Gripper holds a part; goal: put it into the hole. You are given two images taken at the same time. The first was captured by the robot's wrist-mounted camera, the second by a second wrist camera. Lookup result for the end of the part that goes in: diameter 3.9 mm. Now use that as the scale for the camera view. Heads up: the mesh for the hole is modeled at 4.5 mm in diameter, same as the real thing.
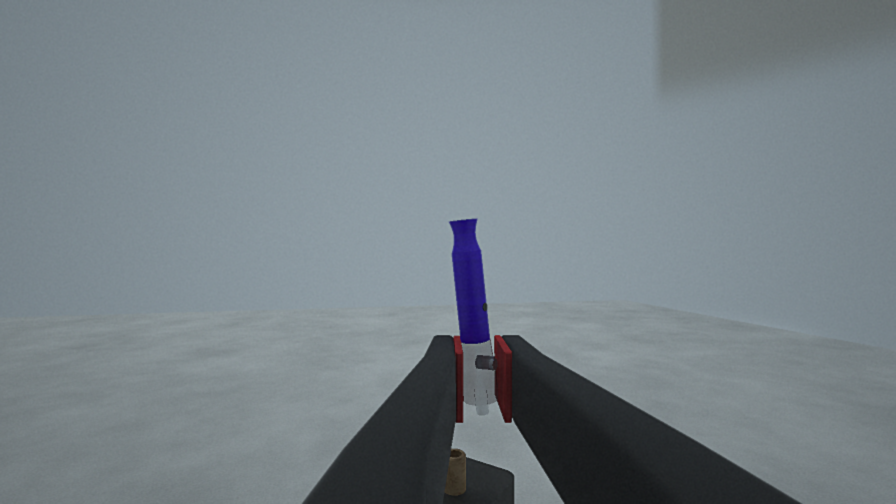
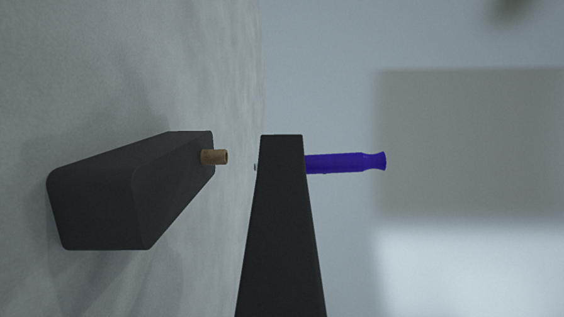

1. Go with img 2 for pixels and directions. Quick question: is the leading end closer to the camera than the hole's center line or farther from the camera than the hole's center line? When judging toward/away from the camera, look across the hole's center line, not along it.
farther
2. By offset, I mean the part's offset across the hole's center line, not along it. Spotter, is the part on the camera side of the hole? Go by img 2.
No
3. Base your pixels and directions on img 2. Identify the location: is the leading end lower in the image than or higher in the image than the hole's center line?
lower
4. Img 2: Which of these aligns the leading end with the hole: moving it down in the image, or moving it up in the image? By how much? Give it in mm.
4.9 mm up
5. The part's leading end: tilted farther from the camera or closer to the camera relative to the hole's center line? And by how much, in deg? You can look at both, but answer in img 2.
5.6° farther
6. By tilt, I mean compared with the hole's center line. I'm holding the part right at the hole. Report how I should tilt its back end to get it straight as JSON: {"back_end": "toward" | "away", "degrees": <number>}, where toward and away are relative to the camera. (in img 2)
{"back_end": "away", "degrees": 5.6}
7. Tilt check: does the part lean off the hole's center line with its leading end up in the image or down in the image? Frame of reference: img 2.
down
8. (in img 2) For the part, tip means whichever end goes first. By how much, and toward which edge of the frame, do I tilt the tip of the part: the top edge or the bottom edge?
2.3° toward the top edge
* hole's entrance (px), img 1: x=454, y=453
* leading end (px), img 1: x=482, y=412
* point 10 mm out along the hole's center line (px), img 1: x=454, y=420
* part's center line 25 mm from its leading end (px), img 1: x=474, y=333
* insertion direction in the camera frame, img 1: [0.00, 1.00, 0.00]
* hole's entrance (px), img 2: x=226, y=157
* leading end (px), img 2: x=254, y=167
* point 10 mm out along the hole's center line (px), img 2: x=248, y=156
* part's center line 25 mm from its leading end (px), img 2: x=306, y=164
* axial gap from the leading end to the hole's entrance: 11.9 mm
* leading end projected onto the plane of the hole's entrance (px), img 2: x=230, y=167
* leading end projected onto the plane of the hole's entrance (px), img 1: x=482, y=451
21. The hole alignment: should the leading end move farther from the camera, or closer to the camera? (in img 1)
closer
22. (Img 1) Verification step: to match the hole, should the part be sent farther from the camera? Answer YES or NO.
NO
